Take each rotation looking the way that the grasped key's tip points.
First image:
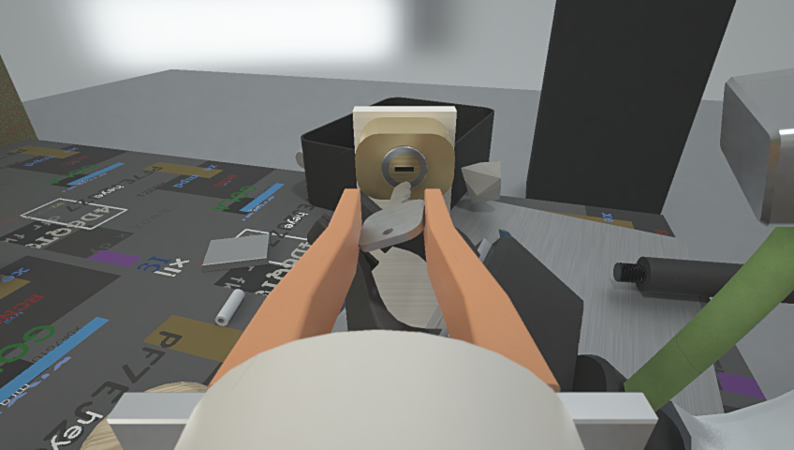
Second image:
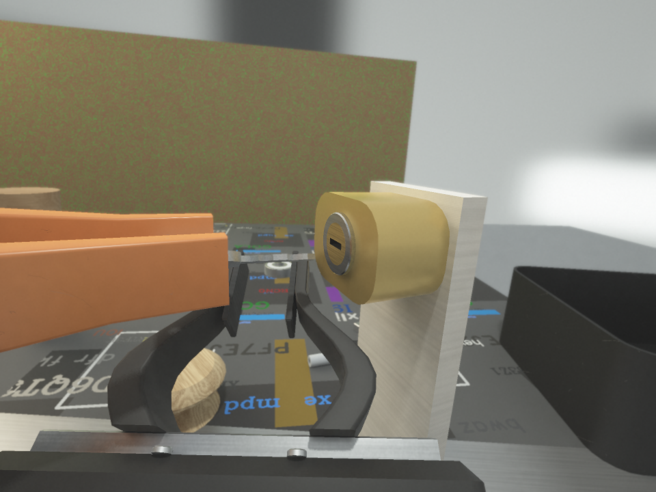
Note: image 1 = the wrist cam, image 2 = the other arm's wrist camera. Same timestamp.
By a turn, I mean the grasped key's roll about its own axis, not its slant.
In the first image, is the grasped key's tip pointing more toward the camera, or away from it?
Away

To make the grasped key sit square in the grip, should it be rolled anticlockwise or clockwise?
Clockwise
